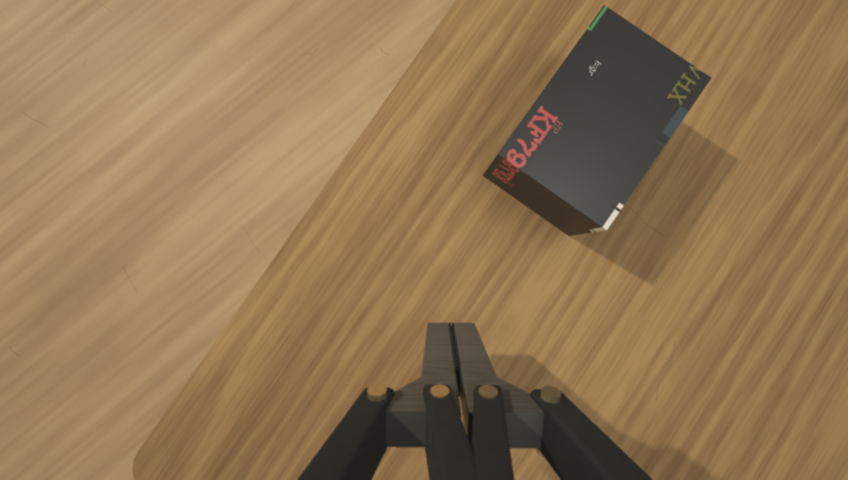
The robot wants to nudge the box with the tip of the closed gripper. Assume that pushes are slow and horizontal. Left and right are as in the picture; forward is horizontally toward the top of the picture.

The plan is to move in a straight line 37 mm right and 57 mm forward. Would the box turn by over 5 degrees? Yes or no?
No

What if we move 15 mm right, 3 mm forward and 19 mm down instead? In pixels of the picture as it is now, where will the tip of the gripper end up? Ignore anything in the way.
[483, 317]

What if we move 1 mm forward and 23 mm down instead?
[446, 320]
